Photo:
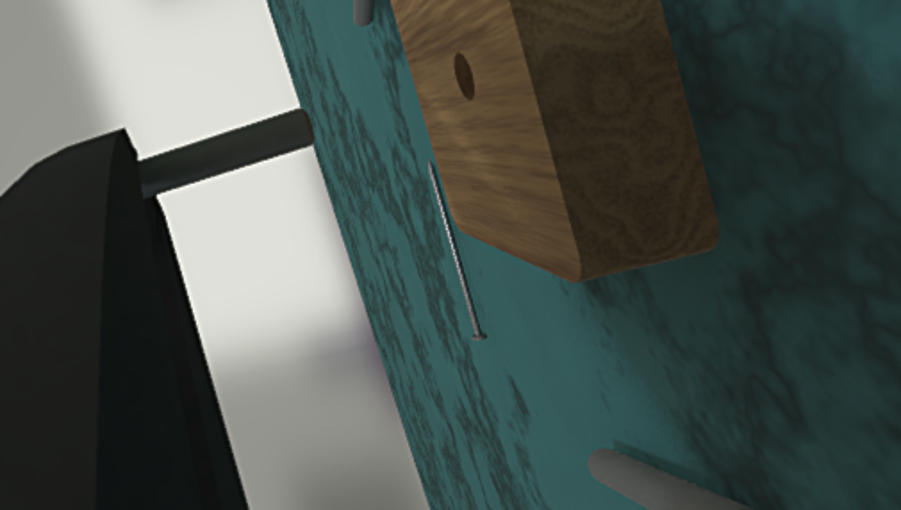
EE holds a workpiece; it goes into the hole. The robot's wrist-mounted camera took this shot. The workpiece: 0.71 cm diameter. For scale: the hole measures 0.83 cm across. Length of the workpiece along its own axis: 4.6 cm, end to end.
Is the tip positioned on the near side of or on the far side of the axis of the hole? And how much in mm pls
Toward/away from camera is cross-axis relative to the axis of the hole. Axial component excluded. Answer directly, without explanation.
near side, 0.1 mm
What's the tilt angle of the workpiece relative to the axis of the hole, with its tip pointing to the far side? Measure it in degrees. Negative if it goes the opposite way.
2.6
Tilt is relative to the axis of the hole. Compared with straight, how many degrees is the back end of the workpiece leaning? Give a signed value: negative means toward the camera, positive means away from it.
-2.6°
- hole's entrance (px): (464, 76)
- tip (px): (309, 125)
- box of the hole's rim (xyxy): [454, 52, 474, 100]
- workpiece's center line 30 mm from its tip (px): (149, 177)
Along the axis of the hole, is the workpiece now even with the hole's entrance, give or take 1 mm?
no
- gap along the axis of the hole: 26.1 mm
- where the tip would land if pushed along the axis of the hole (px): (464, 77)
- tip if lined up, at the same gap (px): (309, 124)
